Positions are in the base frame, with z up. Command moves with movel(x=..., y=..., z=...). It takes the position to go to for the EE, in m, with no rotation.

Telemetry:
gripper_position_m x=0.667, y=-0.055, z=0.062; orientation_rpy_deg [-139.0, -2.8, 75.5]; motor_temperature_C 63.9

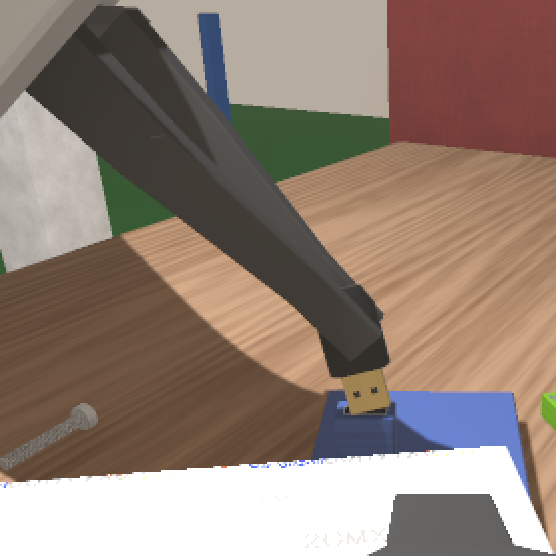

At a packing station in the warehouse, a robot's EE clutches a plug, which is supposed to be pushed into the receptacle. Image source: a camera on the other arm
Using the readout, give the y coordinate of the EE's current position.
-0.055 m
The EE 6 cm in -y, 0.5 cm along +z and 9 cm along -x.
movel(x=0.577, y=-0.115, z=0.067)
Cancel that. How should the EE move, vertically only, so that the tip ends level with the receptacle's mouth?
movel(x=0.667, y=-0.055, z=0.060)
